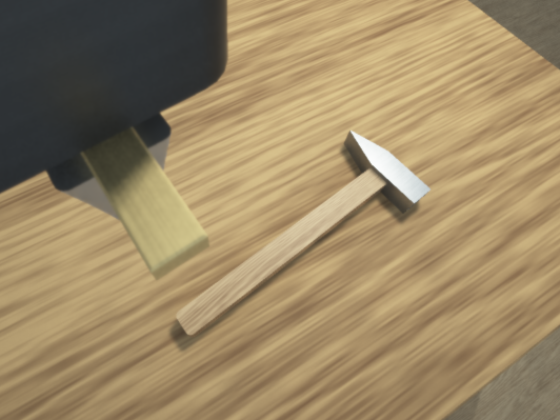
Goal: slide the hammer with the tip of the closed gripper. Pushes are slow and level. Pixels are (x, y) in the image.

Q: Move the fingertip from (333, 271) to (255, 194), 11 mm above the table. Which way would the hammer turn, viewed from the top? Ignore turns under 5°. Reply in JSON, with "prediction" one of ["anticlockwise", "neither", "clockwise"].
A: {"prediction": "clockwise"}
